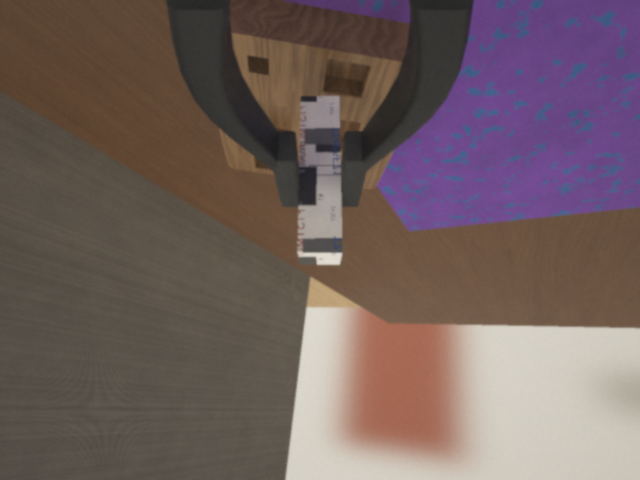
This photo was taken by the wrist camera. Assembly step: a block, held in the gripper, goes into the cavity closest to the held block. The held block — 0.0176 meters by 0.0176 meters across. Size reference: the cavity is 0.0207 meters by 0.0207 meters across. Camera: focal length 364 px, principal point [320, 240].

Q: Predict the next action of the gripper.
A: Tilt the block's rear end 6° left and 3° closer to the camera, pivoting on its leading end. Roll it 6° clockwise, as seen from its rear end. Shift the block 11 mm right. Then guide it straight in.
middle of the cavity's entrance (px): [345, 80]
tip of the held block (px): [319, 108]
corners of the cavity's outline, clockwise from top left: [327, 59], [370, 67], [361, 98], [322, 91]
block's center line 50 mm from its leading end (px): [319, 203]
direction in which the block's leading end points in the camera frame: [0.00, -0.95, 0.32]
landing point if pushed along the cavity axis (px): [324, 77]
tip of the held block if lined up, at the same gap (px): [341, 111]
